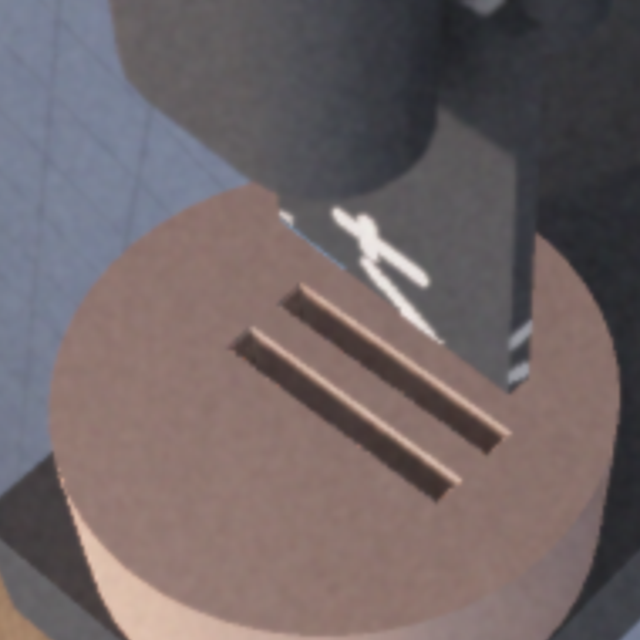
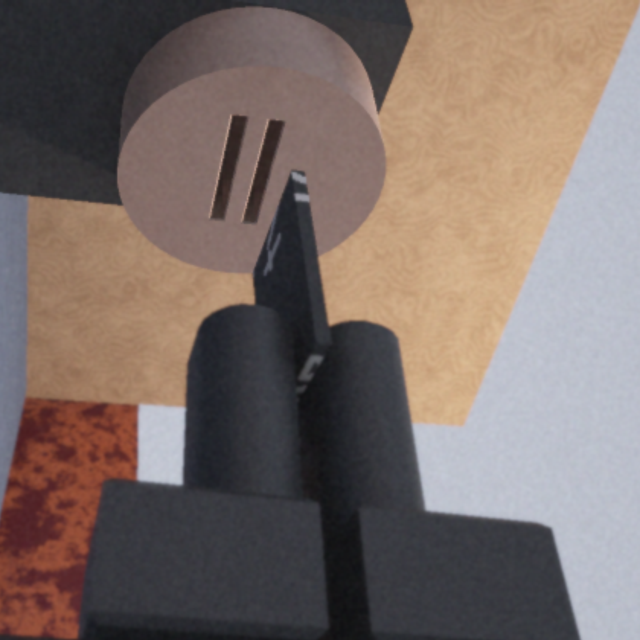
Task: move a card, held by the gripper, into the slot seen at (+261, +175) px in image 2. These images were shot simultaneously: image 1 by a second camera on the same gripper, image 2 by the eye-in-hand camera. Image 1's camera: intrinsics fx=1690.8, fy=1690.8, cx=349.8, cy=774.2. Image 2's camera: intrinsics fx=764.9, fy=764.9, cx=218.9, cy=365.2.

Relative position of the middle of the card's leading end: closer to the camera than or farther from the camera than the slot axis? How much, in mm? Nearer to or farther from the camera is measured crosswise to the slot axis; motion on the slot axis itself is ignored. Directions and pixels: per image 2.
closer, 7 mm
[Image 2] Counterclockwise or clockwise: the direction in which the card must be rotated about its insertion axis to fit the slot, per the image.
counterclockwise
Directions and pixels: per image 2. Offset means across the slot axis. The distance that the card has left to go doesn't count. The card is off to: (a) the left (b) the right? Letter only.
b
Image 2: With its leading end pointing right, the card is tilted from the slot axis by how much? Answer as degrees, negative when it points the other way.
-1
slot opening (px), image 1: (341, 412)
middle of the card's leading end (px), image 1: (401, 298)
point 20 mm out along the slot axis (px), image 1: (329, 251)
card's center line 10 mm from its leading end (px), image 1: (395, 203)
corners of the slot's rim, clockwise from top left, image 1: (230, 346), (250, 329), (457, 480), (437, 500)
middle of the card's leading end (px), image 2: (276, 225)
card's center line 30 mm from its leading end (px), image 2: (295, 380)
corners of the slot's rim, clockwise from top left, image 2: (269, 120), (283, 122), (255, 223), (242, 222)
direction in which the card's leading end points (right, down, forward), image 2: [-0.05, -0.83, 0.56]
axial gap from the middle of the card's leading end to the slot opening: 20 mm
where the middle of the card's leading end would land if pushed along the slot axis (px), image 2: (269, 144)
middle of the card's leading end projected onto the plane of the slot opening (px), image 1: (404, 456)
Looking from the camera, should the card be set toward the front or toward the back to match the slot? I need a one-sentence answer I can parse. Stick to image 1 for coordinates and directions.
It should be set toward the back.
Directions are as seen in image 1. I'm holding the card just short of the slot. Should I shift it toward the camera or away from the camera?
I should shift it away from the camera.
